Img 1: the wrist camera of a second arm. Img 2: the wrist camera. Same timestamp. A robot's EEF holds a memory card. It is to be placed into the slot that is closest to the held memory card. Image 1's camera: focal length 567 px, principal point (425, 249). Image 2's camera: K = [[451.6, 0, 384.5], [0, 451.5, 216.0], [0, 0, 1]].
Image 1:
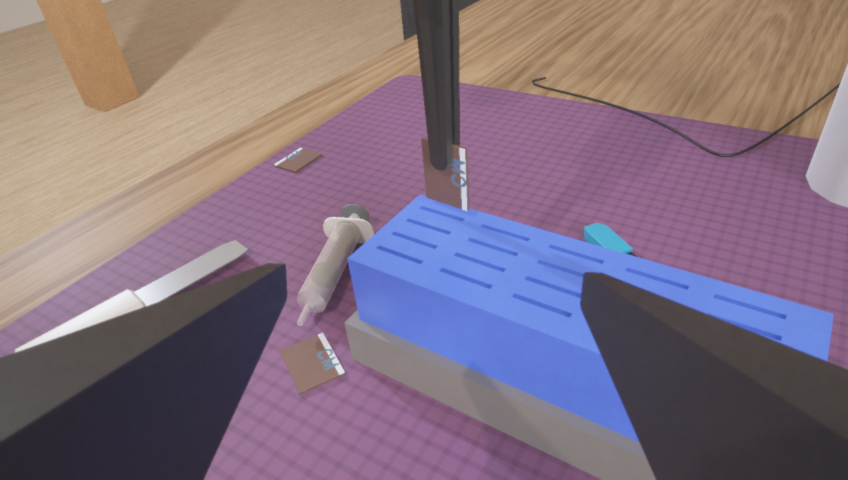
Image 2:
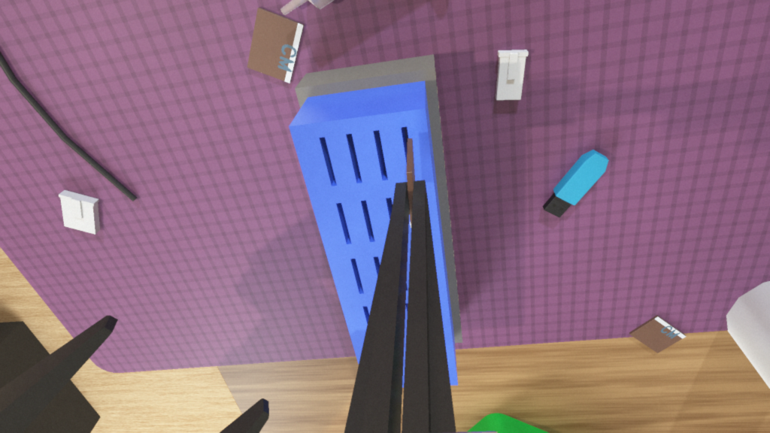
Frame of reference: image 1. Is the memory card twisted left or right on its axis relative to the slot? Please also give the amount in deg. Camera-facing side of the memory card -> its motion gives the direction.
left, 4°

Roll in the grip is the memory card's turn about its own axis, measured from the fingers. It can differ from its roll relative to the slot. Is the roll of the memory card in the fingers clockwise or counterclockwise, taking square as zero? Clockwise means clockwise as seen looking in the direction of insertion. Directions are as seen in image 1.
clockwise

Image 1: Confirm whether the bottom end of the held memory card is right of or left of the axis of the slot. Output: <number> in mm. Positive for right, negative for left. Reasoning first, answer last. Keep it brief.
Leading end at (447, 203), slot at (441, 213)
Gap along the axis ≈ 5.7 mm
Pushed straight in, it lands at (448, 213)
Its miss has a component of 6.5 px right
Scale that way ≈ 2.06 px/mm
Offset = 6.5 / 2.06 = 3.2 mm
Final answer: 3.2

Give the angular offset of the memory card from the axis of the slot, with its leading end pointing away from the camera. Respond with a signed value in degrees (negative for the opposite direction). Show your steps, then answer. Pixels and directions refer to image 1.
Leading end at (447, 203)
10 mm back along its center line: (446, 185)
If it were straight, that would be at (446, 185)
The difference has a component of 0.3 px away from the camera
At about 1.12 px/mm, that's 0.3 / 1.12 = 0.3 mm
Its back end leans asin(0.3 / 10) = 2° that way, so its leading end points towards the camera
Final answer: -2
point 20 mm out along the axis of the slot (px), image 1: (439, 178)
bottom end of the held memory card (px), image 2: (411, 164)
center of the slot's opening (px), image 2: (407, 153)
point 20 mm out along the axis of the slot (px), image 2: (406, 174)
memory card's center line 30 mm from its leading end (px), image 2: (411, 198)
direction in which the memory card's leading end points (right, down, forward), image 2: [0.05, -0.53, 0.85]
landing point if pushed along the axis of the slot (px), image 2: (412, 158)

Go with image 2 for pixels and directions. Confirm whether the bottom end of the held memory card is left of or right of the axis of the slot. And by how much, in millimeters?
right, 2.0 mm

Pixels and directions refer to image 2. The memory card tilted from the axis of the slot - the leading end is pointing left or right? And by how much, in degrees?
left, 1°
